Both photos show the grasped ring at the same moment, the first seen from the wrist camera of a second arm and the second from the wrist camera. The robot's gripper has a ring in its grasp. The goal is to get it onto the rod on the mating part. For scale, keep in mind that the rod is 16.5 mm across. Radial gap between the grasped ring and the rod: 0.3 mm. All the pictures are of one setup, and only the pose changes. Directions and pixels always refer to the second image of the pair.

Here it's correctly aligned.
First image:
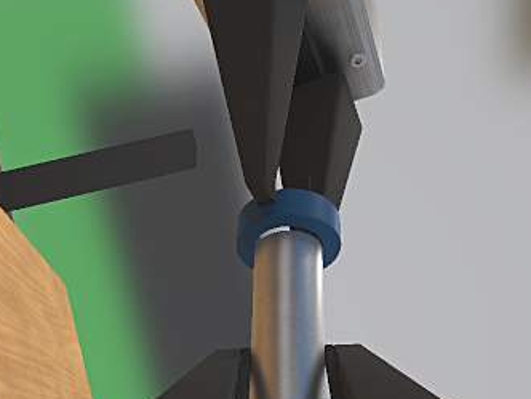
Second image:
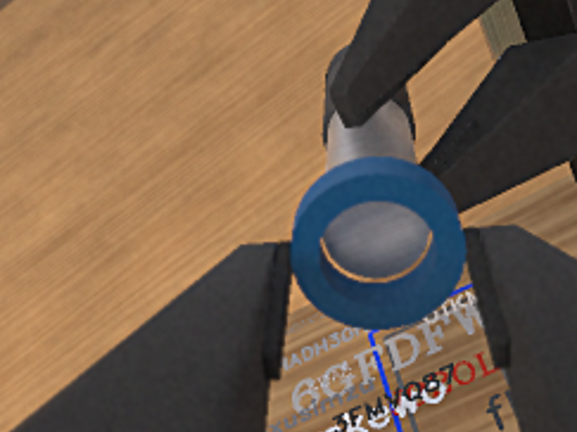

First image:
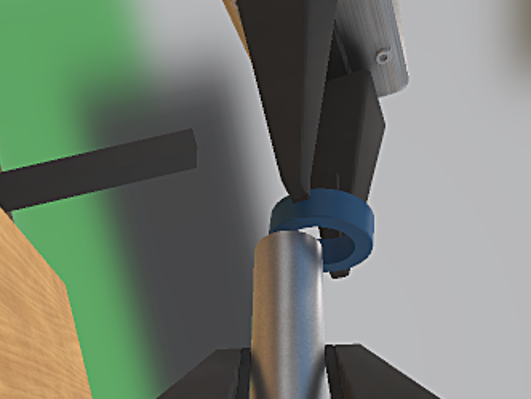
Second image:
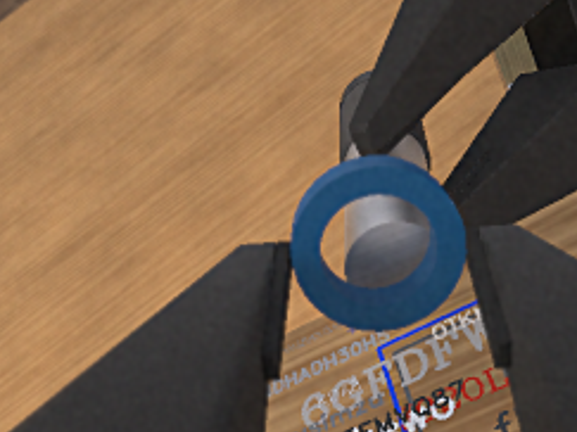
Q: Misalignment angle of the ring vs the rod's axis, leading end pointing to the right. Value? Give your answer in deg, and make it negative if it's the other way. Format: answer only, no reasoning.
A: -4.0
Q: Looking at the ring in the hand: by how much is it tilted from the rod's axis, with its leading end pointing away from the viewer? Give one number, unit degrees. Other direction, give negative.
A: 7.1
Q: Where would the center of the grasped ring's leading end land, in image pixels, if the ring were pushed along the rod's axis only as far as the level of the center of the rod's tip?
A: (373, 231)

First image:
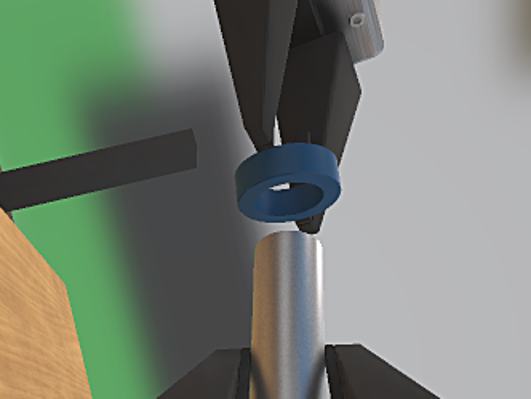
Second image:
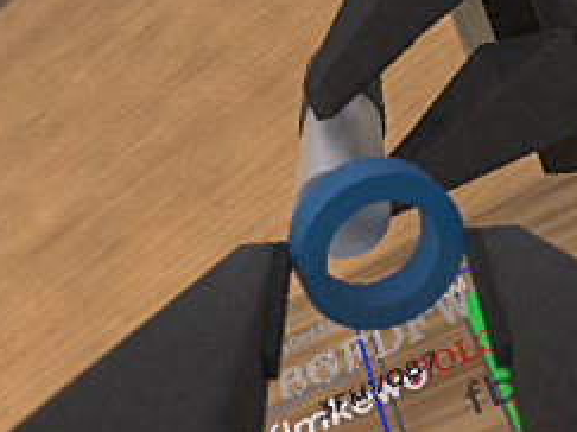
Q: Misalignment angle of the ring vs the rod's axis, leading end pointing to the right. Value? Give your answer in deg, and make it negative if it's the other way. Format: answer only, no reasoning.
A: -16.6
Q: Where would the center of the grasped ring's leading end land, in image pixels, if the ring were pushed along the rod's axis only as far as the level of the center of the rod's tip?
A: (366, 203)
